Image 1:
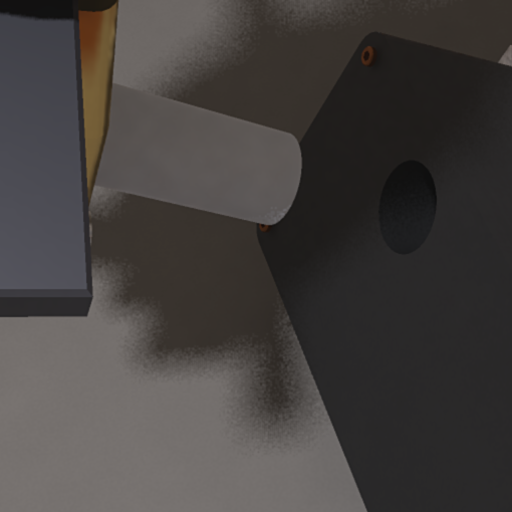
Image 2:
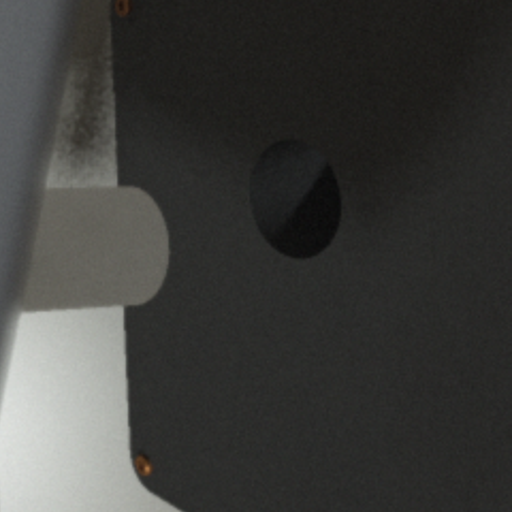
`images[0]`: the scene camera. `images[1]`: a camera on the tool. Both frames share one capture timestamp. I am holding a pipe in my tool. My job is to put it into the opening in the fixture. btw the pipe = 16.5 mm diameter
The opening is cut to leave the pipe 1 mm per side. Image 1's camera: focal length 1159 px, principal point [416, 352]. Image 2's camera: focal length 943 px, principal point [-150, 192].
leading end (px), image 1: [276, 178]
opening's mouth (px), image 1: [406, 207]
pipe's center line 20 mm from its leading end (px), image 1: [172, 151]
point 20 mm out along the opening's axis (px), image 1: [321, 195]
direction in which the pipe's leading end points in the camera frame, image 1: [0.79, 0.13, 0.59]
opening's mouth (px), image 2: [292, 199]
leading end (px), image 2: [129, 245]
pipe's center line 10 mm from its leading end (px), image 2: [68, 248]
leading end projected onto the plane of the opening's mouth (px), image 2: [315, 217]
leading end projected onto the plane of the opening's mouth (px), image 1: [422, 200]
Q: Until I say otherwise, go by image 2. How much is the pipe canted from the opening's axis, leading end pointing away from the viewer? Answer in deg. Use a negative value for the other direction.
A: 3
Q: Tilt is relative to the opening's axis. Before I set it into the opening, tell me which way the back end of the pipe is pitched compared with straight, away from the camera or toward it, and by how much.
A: Toward the camera by 3°
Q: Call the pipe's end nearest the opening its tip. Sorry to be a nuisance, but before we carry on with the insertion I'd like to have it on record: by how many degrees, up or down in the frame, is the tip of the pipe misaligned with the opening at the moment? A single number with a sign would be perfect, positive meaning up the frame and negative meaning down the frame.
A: -5°
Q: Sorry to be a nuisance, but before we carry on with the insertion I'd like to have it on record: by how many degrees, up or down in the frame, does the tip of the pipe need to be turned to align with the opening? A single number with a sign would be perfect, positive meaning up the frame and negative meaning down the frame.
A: +5°
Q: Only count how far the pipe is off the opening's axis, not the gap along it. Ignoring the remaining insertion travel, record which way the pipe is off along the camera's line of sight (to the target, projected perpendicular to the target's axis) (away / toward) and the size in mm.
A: Toward, 3.8 mm
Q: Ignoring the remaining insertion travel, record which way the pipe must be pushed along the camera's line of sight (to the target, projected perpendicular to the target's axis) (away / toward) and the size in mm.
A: Away, 3.8 mm
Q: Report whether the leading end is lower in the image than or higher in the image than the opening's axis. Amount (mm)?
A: 3.3 mm lower
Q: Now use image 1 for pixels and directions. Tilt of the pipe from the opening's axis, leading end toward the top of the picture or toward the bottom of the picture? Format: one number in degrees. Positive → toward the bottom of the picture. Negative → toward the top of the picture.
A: 5
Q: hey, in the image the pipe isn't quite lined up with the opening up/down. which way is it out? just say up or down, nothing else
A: up
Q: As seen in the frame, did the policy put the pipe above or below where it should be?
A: Above
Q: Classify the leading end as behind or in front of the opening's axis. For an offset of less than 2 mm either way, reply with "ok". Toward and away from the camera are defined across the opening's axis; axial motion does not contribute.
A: in front
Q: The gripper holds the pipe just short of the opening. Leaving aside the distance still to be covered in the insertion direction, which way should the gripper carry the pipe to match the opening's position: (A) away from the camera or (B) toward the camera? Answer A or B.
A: A
